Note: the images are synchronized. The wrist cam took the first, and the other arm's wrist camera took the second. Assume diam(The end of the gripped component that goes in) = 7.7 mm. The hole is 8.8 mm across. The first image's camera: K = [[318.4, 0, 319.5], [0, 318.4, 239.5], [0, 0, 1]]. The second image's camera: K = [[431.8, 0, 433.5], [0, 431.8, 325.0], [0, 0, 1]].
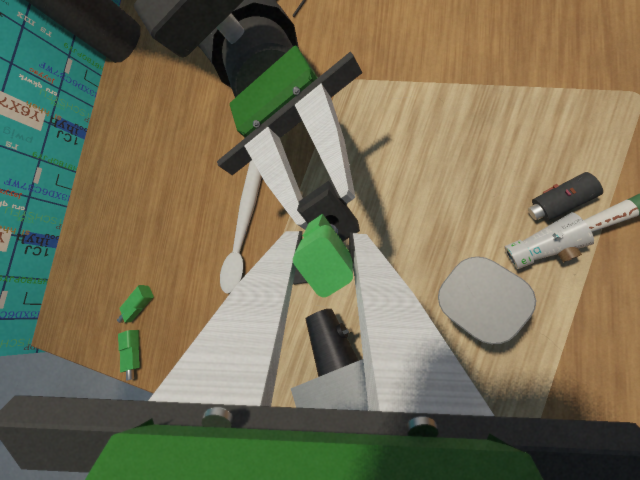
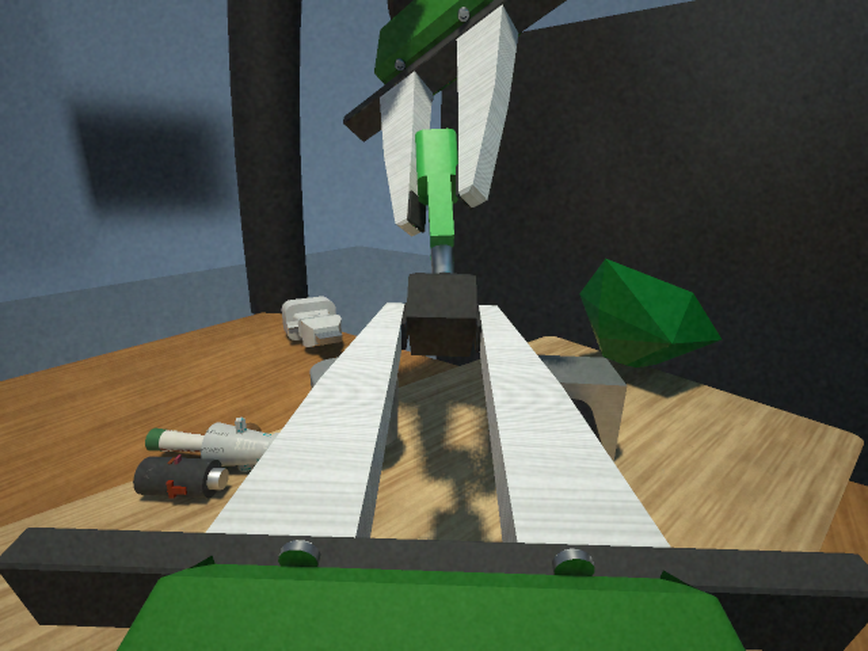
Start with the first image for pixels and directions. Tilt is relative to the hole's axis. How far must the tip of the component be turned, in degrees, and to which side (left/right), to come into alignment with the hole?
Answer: 3 degrees, left
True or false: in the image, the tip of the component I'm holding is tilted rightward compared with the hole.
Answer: True
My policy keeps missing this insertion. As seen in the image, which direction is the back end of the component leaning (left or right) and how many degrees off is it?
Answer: Left, 3 degrees
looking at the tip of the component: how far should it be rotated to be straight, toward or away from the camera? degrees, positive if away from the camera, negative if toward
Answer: -11°
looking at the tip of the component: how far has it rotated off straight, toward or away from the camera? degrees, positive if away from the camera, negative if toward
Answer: +11°
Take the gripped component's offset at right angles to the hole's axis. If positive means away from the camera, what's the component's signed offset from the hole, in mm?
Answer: +1.3 mm
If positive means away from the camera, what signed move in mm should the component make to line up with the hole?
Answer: -1.3 mm
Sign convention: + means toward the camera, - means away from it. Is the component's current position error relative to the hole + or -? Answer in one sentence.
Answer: The error is -.
